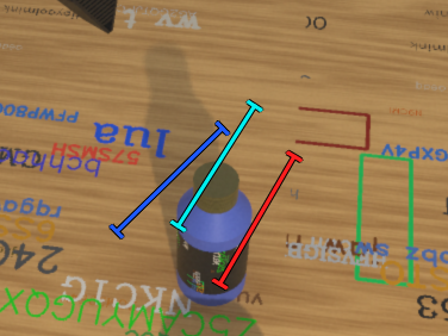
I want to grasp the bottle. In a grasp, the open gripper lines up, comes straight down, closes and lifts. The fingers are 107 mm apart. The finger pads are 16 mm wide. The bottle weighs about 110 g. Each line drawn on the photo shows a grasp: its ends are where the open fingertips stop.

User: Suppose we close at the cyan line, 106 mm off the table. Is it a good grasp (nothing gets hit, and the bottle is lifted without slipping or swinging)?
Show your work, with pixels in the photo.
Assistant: Open fingertips: [178, 226] and [254, 105]
Way in: clear.
The fingers overlap it by 4 mm from their tips.
Width at the pads: 27 mm
Once gripped, the pads press on it head-on.
Weight: about 110 g
Center of mass: [213, 237], 6 mm horizontally from the middle of where it's gripped
The pads can hold that.
Answer: Yes
